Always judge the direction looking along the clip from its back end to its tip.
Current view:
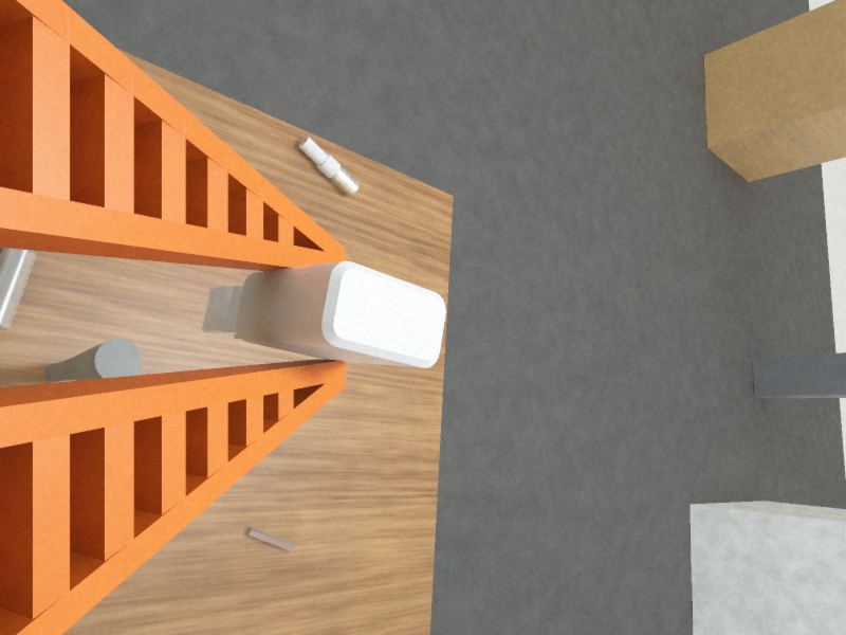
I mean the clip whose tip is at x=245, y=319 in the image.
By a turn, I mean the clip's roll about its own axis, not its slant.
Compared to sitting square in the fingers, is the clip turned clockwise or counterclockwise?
clockwise

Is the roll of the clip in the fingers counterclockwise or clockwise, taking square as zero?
clockwise
